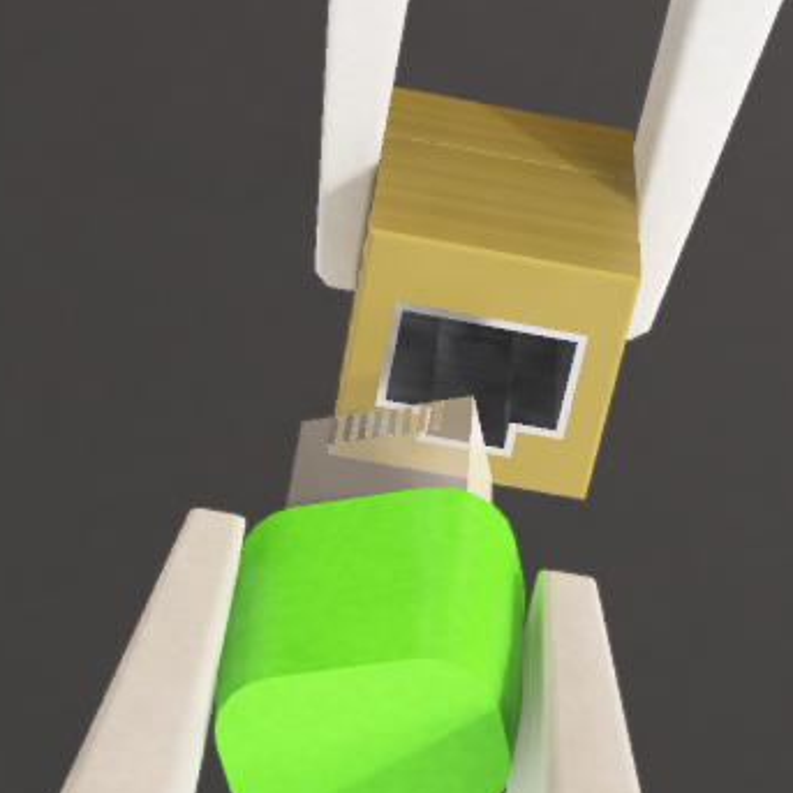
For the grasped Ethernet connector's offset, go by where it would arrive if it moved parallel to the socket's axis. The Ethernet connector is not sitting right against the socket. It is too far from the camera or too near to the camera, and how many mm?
Too far from the camera, by 2 mm.
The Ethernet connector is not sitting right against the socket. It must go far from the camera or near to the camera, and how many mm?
Near to the camera, by 2 mm.
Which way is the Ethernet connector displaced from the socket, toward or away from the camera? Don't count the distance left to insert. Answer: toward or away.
away
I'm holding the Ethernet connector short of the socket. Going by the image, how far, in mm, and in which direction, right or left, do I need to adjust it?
5 mm, right
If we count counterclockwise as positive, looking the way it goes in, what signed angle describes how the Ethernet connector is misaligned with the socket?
22°
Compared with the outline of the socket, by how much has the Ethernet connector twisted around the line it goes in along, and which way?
Anticlockwise, 22°.
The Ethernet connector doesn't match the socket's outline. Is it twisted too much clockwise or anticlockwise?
anticlockwise
